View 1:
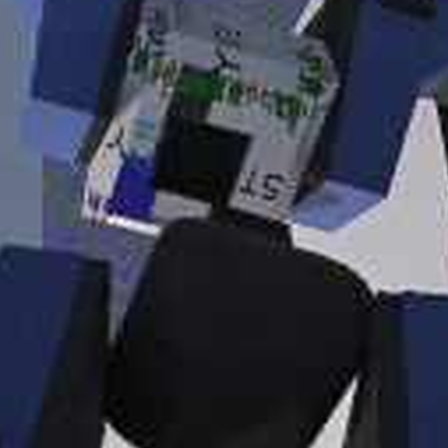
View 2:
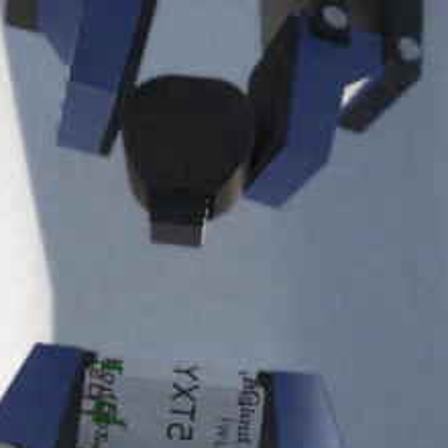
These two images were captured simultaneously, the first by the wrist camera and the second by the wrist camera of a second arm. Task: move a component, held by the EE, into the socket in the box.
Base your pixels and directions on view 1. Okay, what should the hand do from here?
Swing the component's back end 4° to the right and 9° nearer to the camera, pivoting on its tip. Shift the component 3.2 mm to the left. Then push it straight in.

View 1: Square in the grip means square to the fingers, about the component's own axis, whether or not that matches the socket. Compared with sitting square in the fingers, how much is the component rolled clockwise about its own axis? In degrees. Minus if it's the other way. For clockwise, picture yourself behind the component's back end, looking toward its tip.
16
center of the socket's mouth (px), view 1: (200, 161)
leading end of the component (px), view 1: (237, 241)
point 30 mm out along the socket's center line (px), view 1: (207, 298)
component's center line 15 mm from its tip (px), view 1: (234, 345)
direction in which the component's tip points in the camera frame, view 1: [0.07, -0.56, 0.83]
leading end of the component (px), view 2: (176, 235)
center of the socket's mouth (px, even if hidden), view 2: (181, 367)
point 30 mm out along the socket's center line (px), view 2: (203, 173)
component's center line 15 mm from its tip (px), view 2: (187, 150)
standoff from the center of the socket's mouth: 19.5 mm
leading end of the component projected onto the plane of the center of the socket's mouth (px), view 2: (161, 365)
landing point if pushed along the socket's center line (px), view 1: (228, 160)

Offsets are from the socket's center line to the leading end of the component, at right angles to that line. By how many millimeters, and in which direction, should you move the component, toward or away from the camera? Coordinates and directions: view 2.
1.1 mm away from the camera

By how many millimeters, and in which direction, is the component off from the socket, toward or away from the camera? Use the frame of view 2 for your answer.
1.1 mm toward the camera
